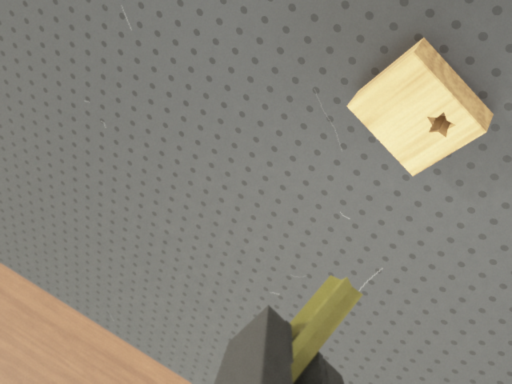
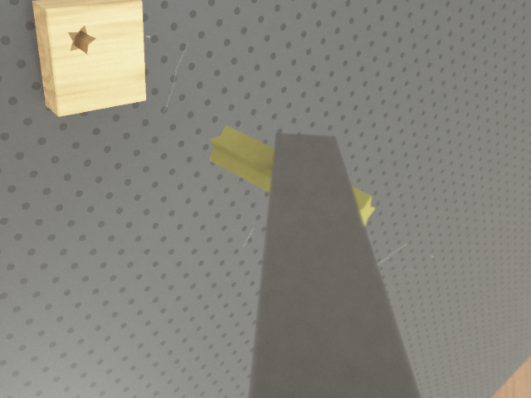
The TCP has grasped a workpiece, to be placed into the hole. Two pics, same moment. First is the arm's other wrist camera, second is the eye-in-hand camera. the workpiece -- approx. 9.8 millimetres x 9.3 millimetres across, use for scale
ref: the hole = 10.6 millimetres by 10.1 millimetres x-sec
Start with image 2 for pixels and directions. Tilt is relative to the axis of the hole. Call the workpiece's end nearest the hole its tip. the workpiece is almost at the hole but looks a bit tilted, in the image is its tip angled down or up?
its tip is angled up.
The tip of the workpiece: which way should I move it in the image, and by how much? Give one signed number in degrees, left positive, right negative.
-14°
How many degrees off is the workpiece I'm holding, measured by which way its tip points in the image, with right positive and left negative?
-14°
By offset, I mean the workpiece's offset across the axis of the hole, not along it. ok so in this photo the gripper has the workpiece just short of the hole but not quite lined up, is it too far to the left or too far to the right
too far to the left
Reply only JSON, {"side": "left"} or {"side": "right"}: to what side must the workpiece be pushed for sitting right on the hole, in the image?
{"side": "right"}
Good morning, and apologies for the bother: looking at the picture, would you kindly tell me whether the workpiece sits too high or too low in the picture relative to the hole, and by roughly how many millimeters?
Too low, by 3.0 mm
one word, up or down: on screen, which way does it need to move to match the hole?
up
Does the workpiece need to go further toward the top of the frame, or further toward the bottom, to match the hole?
Further toward the top
